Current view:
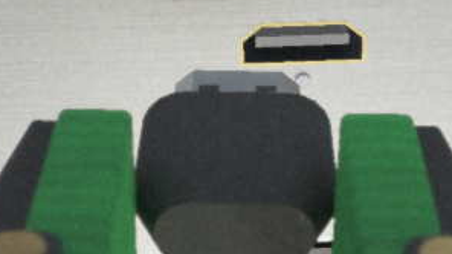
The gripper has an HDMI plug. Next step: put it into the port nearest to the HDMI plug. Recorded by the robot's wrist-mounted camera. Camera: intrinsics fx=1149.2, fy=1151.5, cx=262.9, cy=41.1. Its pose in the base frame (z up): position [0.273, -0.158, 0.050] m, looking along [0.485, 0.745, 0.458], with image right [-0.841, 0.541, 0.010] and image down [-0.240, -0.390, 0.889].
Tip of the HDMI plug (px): (237, 87)
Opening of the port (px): (302, 43)
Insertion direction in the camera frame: [-0.06, -0.46, 0.89]
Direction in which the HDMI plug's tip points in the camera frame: [-0.01, -0.46, 0.89]
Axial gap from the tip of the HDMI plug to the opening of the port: 0.0089 m
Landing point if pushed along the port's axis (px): (234, 50)
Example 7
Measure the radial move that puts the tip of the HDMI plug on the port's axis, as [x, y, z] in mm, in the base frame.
[-6.6, 4.8, -0.6]
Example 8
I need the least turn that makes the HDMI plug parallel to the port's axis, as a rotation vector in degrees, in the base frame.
[0, 0, -3]
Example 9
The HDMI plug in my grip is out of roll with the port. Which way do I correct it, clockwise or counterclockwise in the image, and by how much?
Counterclockwise, by 2°.
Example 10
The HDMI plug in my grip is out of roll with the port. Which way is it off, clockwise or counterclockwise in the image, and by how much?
Clockwise, by 2°.
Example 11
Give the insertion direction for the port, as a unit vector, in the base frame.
[0.59, 0.81, 0.00]
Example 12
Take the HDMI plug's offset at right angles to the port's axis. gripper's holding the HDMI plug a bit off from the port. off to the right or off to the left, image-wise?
to the left
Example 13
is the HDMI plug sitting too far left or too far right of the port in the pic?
too far left
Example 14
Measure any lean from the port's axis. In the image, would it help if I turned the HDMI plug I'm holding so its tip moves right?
No
